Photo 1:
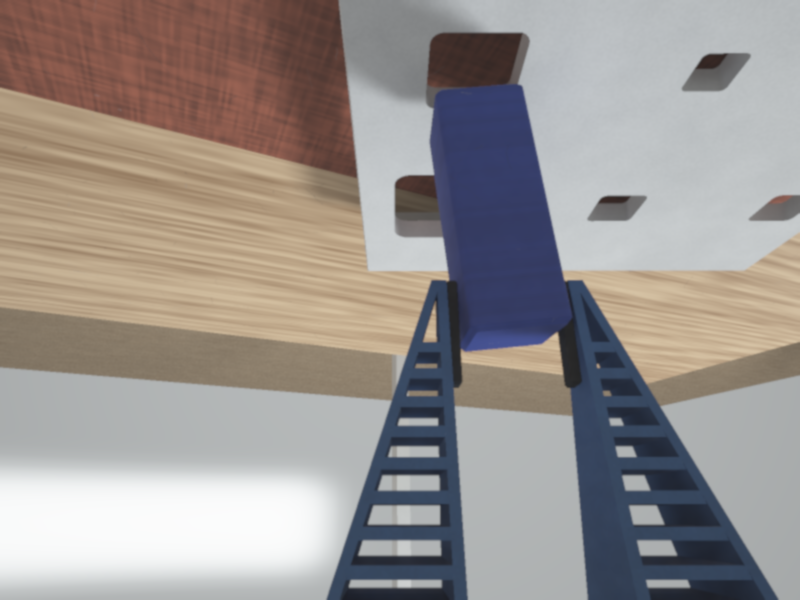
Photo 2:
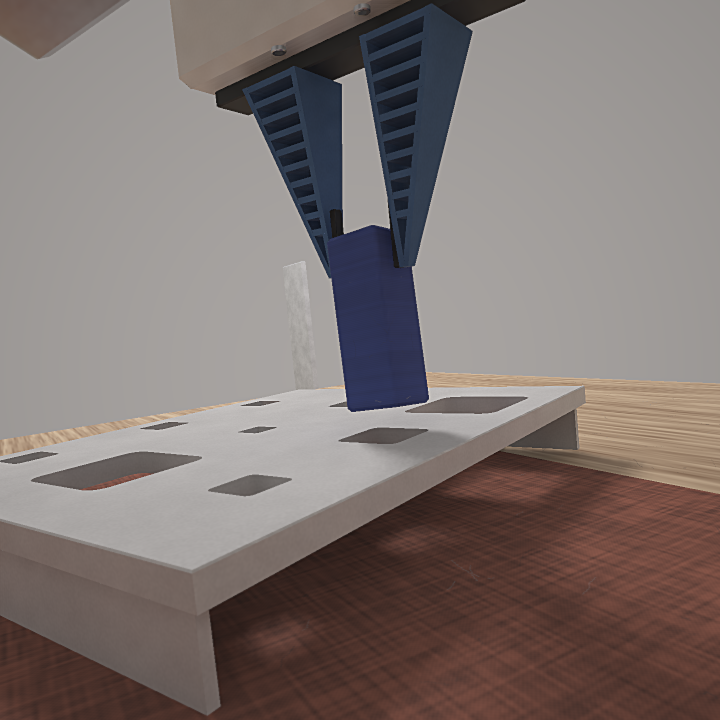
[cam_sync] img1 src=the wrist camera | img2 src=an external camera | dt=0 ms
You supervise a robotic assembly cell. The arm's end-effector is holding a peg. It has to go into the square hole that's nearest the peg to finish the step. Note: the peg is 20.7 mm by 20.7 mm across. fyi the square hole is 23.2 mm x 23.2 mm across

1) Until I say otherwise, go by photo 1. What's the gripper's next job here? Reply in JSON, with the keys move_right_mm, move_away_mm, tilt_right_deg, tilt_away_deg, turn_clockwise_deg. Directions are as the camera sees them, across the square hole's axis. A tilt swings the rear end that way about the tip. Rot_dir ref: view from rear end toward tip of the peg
{"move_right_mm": 1.2, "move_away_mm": -4.0, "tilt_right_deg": -5, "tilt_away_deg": -6, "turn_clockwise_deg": 0}
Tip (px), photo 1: [472, 113]
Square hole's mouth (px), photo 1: [474, 73]
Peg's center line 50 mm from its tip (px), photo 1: [505, 302]
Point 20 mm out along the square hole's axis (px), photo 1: [479, 138]
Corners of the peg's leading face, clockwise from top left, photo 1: [439, 89], [517, 83], [500, 133], [433, 138]
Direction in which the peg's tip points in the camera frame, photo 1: [-0.10, -0.95, 0.29]
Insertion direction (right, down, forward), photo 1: [0.00, -0.93, 0.38]
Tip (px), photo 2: [389, 407]
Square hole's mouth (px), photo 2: [383, 435]
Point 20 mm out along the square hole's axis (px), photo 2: [377, 374]
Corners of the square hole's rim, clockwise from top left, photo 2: [334, 441], [375, 427], [432, 429], [393, 444]
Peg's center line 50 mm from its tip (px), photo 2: [370, 259]
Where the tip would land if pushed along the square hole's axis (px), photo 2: [391, 432]
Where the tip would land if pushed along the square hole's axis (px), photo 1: [470, 87]
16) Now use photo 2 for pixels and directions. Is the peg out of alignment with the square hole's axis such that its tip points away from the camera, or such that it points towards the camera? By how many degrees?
Towards, 7°
